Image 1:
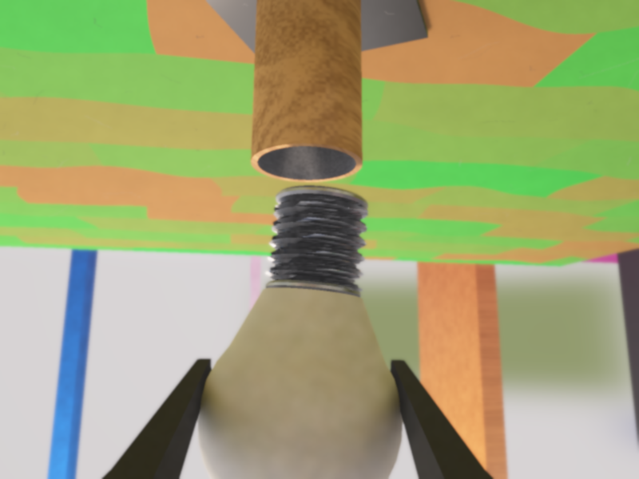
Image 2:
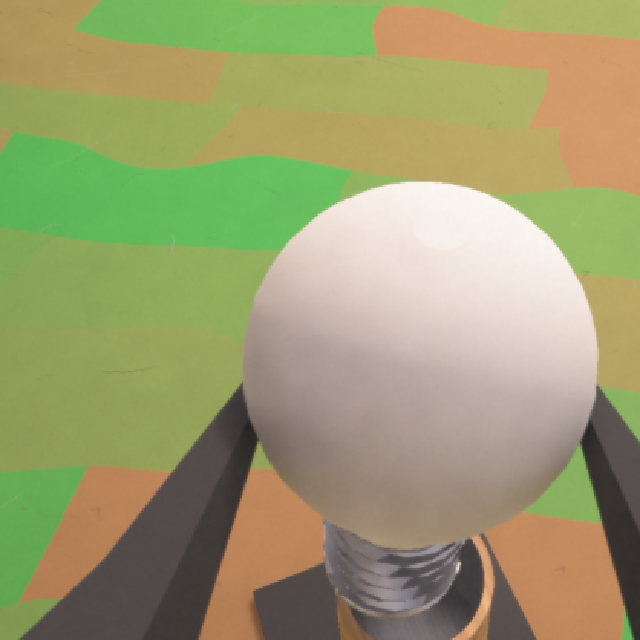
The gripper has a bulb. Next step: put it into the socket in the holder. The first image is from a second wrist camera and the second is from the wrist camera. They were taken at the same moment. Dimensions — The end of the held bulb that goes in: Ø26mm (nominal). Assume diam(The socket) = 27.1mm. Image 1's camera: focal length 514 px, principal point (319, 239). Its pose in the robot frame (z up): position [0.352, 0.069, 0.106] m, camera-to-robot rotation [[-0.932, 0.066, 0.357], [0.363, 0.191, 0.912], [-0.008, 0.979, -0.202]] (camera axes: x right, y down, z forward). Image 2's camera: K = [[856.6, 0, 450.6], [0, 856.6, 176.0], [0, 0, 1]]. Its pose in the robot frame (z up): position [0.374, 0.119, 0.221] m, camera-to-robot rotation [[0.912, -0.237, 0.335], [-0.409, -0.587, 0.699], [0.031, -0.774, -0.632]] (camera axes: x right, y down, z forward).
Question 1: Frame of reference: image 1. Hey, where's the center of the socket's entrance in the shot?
(306, 164)

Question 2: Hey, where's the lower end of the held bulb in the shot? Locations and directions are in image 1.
(322, 199)

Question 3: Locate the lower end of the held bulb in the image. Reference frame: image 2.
(391, 552)

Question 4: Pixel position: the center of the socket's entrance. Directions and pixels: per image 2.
(414, 576)

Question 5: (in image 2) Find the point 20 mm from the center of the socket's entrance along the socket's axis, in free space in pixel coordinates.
(415, 522)

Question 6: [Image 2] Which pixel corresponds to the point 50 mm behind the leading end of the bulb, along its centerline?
(417, 384)

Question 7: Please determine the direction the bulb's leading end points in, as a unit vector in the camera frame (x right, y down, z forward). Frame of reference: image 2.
[-0.12, 0.77, 0.62]

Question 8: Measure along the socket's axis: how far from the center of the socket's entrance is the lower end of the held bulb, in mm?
10 mm

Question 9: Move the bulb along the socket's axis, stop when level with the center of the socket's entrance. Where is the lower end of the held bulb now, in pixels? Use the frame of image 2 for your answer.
(392, 577)

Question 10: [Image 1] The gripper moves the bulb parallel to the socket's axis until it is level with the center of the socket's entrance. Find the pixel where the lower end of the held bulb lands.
(322, 164)

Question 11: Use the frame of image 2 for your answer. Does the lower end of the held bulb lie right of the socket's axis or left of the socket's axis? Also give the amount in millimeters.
left, 4 mm

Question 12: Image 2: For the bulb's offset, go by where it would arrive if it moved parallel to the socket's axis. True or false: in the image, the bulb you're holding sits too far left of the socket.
True

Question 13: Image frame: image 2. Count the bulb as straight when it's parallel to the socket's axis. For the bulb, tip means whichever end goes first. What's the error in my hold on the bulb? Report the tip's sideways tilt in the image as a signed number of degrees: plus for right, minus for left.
-5°

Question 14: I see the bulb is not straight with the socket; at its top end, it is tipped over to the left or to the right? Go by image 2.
It is tipped to the right.

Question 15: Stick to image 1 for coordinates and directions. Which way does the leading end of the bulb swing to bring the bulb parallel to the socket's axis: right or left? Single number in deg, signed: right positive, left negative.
-5

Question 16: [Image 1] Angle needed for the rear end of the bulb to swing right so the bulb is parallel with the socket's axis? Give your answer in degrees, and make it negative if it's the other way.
5
